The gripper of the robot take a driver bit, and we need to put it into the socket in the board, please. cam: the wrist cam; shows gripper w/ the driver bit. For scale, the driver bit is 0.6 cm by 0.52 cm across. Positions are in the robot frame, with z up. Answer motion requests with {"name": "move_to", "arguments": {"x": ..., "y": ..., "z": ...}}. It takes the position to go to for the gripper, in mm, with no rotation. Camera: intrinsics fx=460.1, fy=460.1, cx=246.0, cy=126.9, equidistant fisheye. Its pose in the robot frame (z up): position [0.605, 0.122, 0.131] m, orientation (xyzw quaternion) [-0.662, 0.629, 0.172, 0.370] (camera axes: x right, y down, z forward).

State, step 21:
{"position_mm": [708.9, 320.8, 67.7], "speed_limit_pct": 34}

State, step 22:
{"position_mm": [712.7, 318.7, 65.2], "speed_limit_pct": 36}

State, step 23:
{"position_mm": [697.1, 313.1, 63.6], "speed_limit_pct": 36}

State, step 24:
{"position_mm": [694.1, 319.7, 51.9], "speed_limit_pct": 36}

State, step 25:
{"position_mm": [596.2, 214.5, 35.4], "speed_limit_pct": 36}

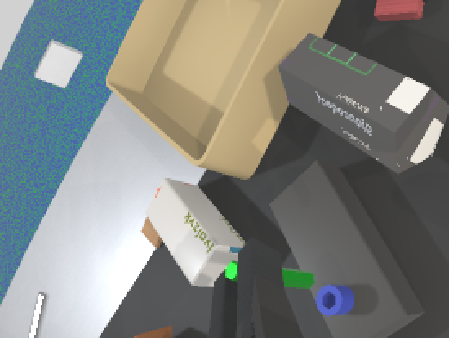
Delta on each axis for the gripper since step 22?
[-116.5, -104.2, -29.8]

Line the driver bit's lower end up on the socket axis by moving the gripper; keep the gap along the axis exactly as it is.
{"name": "move_to", "arguments": {"x": 589.3, "y": 213.9, "z": 35.4}}
